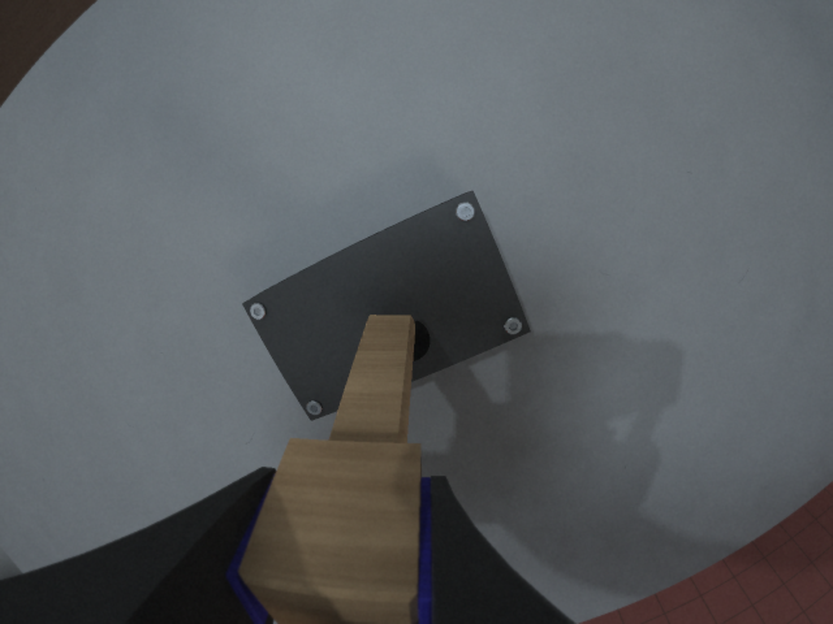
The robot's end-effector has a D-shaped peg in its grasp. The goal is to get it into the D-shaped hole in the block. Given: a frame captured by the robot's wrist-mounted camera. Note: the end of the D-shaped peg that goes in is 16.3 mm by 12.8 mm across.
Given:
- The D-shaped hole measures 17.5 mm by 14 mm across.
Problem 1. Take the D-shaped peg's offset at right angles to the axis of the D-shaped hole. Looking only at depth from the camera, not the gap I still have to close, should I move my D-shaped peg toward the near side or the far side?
Toward the far side.

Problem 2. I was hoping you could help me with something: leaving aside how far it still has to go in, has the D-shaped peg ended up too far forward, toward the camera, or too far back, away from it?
forward

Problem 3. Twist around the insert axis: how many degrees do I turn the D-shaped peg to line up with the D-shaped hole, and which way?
24°, counterclockwise

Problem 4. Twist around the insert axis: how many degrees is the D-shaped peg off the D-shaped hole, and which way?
24°, clockwise

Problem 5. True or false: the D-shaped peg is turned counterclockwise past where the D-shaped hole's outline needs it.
False

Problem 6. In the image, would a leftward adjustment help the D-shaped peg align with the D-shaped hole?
No

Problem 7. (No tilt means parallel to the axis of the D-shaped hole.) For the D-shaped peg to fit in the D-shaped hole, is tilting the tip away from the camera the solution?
Yes

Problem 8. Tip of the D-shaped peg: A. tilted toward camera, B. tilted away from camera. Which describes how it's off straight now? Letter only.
A

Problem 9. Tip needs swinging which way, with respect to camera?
Away from the camera.
